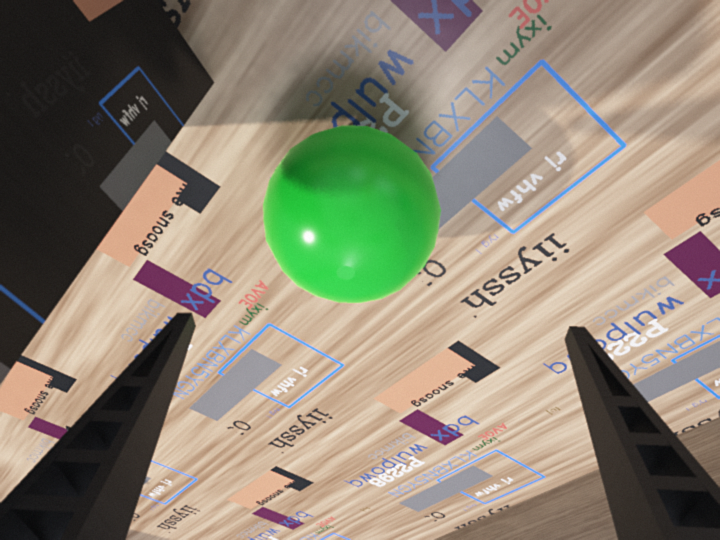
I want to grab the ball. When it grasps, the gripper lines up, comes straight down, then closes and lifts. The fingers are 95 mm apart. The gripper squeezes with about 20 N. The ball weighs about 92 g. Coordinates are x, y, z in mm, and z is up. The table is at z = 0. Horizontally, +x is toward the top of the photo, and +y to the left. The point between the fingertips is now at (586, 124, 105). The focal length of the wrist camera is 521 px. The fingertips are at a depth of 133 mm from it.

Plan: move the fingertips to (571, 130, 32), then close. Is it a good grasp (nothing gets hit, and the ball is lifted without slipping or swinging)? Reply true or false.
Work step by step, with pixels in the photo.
Open fingertips: (240, 211) and (489, 217)
Their height above the table: 32 mm
Way in: clear.
The fingers overlap it by 34 mm from their tips.
Width at the pads: 65 mm
Once gripped, the pads press on it head-on.
Weight: about 92 g
Center of mass: (351, 215), 1 mm horizontally from the middle of where it's gripped
The pads can hold that.
Answer: true

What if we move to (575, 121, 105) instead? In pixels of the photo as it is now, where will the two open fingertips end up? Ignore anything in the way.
(211, 348) and (565, 361)

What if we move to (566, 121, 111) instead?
(214, 389) and (565, 403)

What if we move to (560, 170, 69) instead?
(109, 291) and (383, 301)

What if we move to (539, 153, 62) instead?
(175, 323) and (425, 332)

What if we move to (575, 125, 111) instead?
(192, 366) and (558, 380)

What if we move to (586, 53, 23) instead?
(445, 168) and (705, 175)
